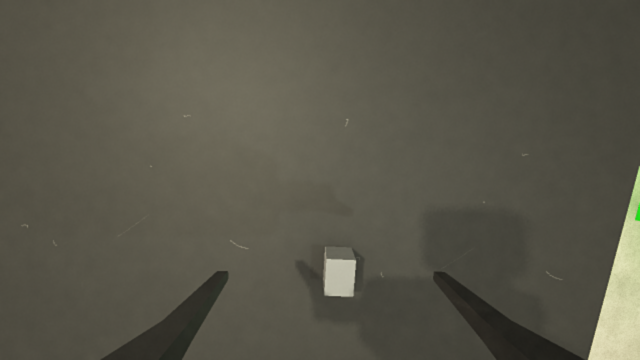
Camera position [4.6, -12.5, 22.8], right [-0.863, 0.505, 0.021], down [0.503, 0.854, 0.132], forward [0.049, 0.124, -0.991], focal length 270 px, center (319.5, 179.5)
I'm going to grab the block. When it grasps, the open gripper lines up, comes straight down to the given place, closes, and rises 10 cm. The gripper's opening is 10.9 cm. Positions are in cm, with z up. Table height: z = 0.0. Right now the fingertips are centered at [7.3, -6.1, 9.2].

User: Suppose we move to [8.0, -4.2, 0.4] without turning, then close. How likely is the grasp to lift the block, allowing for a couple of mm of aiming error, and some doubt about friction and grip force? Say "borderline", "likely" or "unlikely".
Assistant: borderline

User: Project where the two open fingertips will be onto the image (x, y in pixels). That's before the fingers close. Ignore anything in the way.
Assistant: [266, 247] and [392, 248]

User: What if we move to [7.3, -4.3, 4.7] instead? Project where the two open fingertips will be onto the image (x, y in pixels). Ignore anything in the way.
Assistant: [263, 264] and [416, 265]

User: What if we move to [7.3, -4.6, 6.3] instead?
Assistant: [255, 272] and [424, 273]

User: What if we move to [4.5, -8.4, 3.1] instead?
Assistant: [270, 191] and [417, 192]

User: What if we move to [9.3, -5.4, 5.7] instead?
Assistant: [226, 271] and [389, 272]
